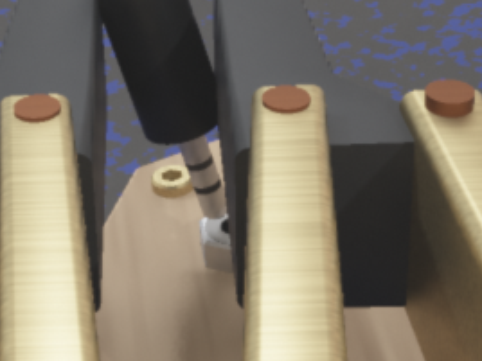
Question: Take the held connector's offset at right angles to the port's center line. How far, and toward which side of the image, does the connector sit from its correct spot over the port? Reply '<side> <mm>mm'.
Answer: left 2mm
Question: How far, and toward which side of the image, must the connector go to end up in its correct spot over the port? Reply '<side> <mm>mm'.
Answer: right 2mm
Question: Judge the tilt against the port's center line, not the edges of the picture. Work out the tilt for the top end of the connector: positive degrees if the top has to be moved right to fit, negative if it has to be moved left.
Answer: +13°
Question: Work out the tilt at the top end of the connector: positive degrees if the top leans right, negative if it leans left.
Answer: -13°
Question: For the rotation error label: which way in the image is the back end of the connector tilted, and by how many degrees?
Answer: Left, 13°
